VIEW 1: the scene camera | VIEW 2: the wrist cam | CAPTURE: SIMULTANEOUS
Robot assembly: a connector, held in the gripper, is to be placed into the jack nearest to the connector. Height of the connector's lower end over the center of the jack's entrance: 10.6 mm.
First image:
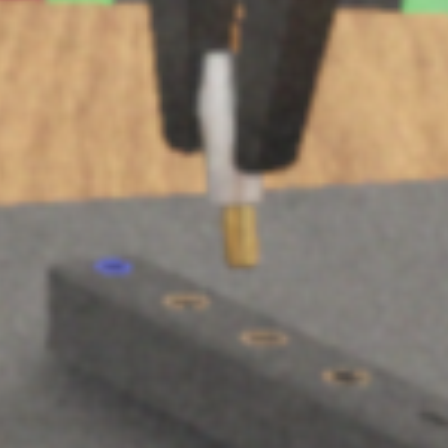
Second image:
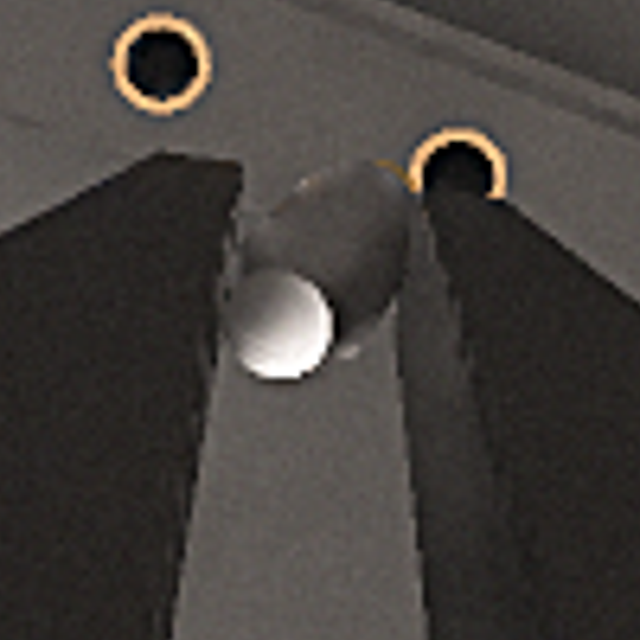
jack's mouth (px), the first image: (264, 338)
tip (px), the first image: (242, 267)
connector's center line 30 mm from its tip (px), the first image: (226, 82)
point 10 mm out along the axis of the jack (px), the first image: (266, 279)
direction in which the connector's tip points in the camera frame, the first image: [0.08, 0.94, 0.33]
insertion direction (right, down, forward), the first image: [-0.04, 0.90, 0.44]
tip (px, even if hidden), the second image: (384, 195)
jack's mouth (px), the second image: (457, 177)
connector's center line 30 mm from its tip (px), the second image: (294, 302)
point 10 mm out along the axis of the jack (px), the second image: (463, 206)
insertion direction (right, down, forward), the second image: [0.04, -0.23, 0.97]
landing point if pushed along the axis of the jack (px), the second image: (384, 164)
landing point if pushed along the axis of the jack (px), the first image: (239, 330)

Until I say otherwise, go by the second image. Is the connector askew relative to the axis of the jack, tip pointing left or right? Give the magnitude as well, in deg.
right, 9.9 degrees

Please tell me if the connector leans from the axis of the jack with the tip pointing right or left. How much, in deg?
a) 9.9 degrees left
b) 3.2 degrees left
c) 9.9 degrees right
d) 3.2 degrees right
c

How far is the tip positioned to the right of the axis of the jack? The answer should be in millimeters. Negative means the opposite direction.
-5.9

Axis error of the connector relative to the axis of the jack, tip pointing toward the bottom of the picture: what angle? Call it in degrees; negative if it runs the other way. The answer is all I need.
+1.2
